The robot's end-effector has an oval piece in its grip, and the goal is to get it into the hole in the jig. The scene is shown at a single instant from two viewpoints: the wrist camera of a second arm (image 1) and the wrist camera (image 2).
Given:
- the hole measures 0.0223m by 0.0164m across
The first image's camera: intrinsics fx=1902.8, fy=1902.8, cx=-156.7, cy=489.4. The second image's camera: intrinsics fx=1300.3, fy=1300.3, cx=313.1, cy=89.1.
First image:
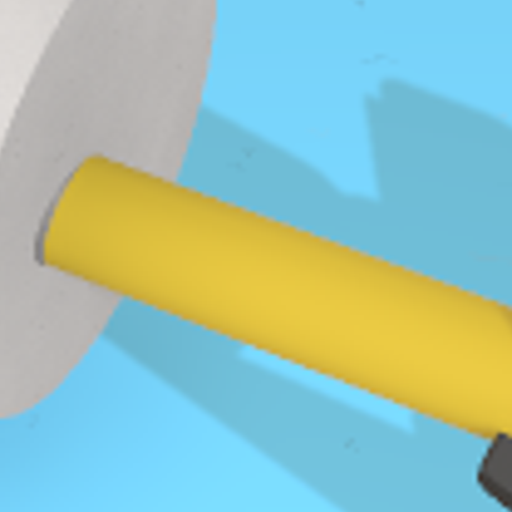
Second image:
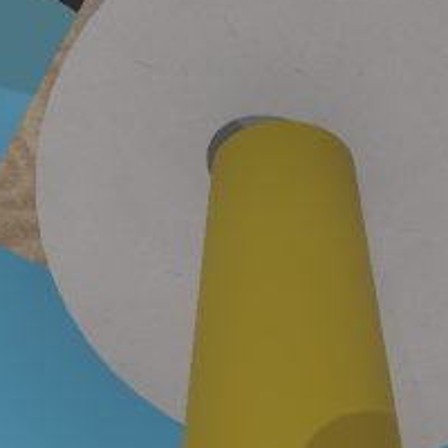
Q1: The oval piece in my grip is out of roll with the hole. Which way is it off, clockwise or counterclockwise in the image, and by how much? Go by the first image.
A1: Counterclockwise, by 30°.

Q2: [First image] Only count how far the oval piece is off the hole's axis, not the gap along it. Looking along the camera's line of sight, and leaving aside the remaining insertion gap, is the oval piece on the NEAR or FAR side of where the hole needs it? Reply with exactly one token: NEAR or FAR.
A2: NEAR

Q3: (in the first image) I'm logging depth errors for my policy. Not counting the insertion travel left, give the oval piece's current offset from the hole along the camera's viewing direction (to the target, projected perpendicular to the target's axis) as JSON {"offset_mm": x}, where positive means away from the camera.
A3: {"offset_mm": -0.8}

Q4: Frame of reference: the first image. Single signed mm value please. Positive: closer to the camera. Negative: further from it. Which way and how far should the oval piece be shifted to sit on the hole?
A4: -0.8

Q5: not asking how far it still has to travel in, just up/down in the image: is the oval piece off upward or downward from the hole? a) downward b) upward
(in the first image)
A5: b

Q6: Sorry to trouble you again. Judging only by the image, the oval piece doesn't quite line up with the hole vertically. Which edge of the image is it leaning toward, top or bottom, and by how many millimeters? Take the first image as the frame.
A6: Top, 0.9 mm
